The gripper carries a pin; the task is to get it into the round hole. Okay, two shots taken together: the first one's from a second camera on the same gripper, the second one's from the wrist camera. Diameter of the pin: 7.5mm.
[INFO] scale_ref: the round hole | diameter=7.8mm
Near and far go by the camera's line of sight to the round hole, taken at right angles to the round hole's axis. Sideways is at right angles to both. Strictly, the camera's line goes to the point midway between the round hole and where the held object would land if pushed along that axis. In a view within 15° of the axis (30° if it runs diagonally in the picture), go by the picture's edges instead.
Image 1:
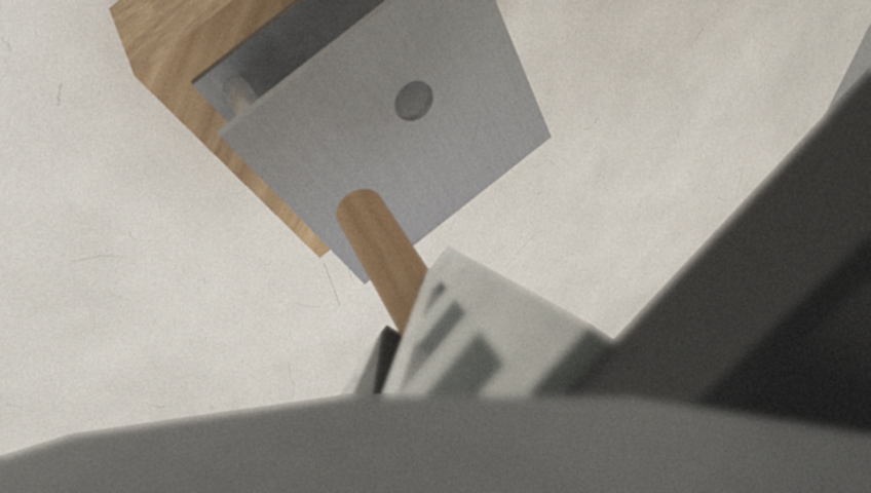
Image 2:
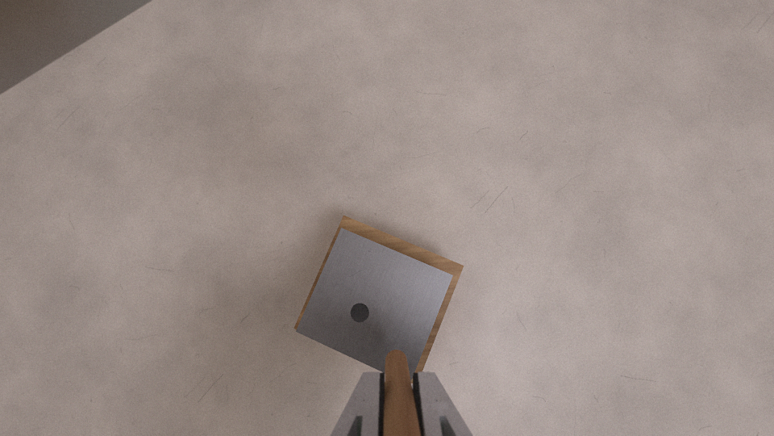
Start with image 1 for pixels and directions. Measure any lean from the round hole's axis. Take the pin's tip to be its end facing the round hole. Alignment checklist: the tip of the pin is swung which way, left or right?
right
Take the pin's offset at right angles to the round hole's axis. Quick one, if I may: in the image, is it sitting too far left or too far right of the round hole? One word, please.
left
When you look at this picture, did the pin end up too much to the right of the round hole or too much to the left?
left
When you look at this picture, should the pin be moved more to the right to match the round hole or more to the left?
right
